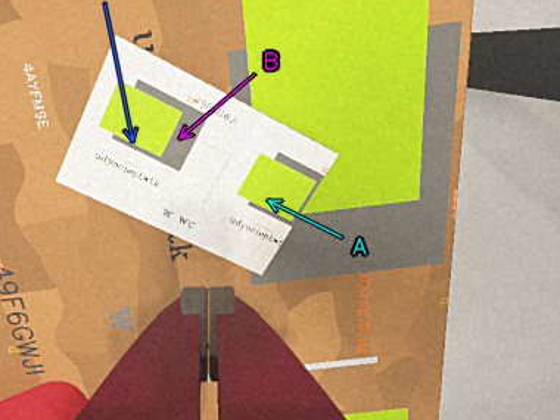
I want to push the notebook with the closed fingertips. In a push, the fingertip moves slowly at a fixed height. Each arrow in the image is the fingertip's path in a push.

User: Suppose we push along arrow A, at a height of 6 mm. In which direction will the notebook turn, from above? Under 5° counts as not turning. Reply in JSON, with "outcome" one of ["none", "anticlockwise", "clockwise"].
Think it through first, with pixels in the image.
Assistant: The push goes from (341, 237) to (268, 200).
In the image, it goes mostly left.
The center of mass is at (196, 164).
The push's line passes through the center of mass.
Pushing left, through the center of mass, slides it with almost no turn.
Answer: {"outcome": "none"}
